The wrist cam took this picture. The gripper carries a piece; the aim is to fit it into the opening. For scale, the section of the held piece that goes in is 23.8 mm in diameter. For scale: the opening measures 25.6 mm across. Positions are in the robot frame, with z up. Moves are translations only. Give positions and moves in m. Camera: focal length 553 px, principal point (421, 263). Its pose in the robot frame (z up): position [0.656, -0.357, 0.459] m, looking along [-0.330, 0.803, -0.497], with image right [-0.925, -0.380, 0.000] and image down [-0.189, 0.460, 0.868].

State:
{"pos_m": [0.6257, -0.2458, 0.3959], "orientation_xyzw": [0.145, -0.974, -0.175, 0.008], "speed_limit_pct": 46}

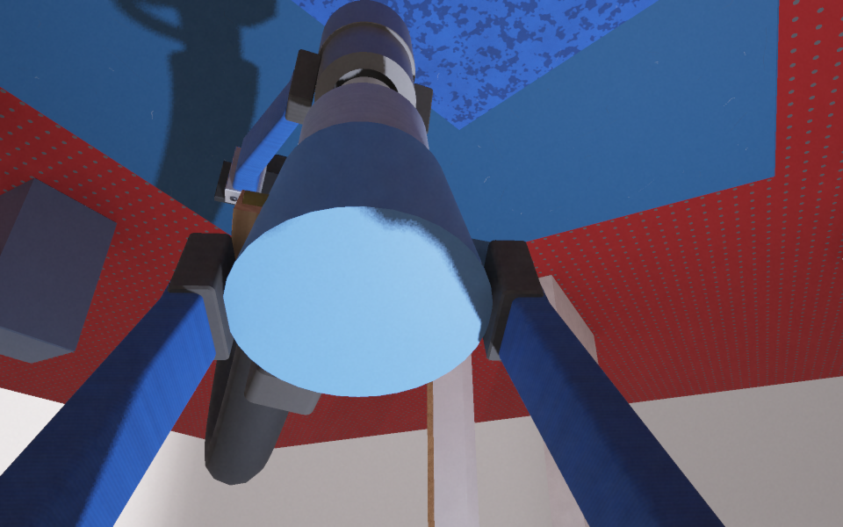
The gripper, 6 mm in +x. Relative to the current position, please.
[0.0060, 0.0000, 0.0000]
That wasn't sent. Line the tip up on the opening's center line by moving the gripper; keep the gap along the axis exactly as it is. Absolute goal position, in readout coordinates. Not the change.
[0.6257, -0.2459, 0.3959]
